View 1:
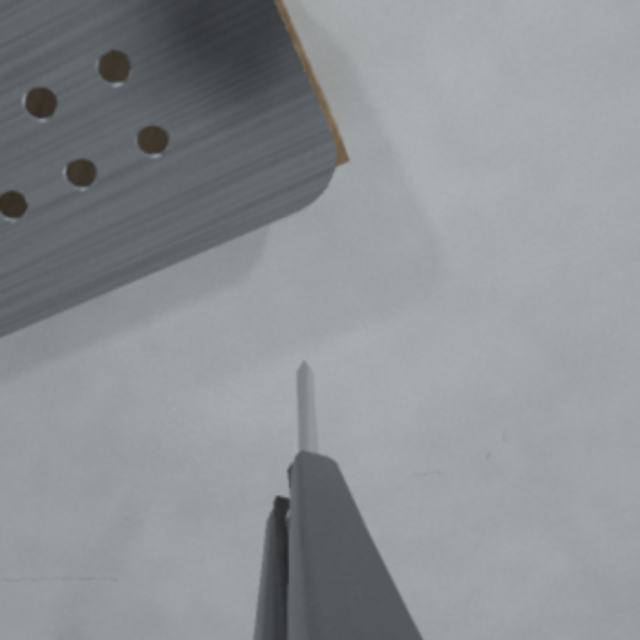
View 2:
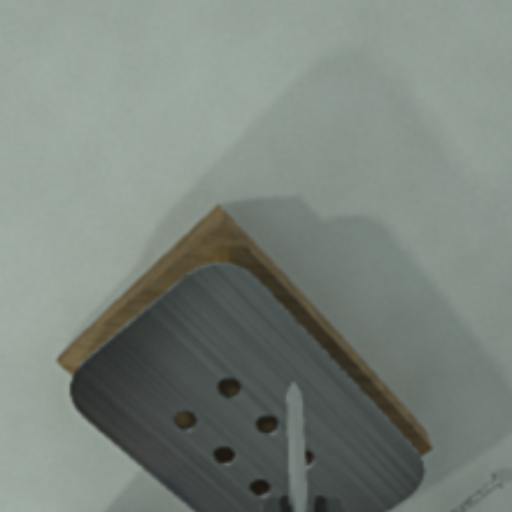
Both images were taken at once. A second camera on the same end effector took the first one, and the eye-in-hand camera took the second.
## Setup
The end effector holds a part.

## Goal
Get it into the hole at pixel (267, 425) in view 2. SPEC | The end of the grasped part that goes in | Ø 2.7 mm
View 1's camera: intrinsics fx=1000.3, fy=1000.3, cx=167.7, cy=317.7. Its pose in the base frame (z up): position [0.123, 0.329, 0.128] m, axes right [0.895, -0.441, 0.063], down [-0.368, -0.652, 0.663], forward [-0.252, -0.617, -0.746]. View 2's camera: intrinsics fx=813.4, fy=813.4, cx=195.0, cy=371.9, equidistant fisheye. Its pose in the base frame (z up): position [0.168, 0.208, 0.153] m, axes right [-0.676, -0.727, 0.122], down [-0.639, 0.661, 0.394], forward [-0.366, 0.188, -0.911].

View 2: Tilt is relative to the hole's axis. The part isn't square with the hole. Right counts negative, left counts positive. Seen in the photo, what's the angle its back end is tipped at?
3°
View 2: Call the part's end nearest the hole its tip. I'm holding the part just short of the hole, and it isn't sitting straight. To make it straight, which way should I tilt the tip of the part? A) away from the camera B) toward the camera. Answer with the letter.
A
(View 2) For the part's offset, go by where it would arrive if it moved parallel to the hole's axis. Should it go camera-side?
No.
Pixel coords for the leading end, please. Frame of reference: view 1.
[304, 360]
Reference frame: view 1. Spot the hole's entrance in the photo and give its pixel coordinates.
[80, 174]
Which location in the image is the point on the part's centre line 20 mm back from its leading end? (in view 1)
[307, 436]
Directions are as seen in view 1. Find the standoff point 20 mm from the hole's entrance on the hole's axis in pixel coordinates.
[68, 222]
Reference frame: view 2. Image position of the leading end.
[293, 381]
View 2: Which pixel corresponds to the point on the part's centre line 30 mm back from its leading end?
[298, 498]
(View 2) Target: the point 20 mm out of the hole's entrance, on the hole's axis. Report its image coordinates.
[271, 475]
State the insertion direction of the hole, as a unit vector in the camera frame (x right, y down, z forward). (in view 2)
[0.03, -0.52, 0.85]
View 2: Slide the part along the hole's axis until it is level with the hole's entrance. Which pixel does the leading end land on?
[279, 283]
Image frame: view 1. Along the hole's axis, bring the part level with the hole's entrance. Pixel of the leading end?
[284, 235]
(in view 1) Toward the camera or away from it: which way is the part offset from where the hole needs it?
Away
